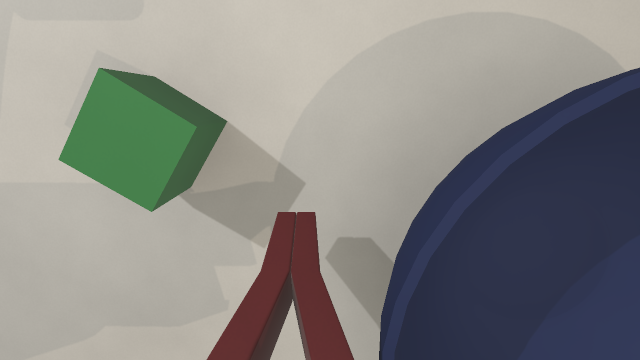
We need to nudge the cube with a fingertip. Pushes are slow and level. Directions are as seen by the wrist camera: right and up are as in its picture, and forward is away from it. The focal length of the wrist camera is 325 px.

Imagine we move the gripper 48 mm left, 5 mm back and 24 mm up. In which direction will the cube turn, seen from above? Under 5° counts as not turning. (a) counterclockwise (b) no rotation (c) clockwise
c
